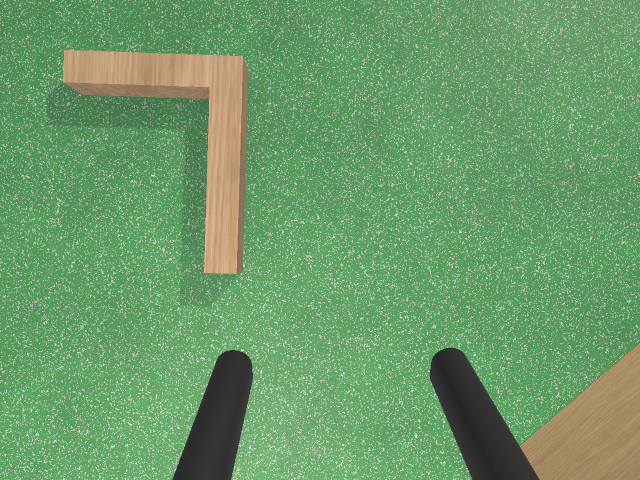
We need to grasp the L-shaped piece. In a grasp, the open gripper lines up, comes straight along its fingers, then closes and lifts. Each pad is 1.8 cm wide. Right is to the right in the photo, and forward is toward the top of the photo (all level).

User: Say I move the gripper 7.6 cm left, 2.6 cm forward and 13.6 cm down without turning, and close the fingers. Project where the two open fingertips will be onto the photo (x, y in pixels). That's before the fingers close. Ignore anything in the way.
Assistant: (175, 271) and (267, 270)

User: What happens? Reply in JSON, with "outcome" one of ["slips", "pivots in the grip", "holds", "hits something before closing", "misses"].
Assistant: {"outcome": "holds"}
